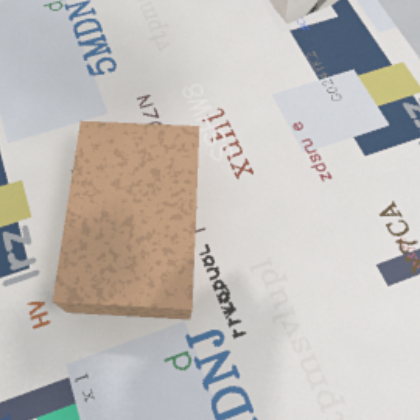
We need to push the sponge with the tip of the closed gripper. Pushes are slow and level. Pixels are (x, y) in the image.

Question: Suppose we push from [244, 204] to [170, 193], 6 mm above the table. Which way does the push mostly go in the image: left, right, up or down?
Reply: left

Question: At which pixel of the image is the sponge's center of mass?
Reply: [134, 218]

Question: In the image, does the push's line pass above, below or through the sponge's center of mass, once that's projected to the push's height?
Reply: Above it

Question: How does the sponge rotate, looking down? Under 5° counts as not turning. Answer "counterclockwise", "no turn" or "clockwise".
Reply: counterclockwise
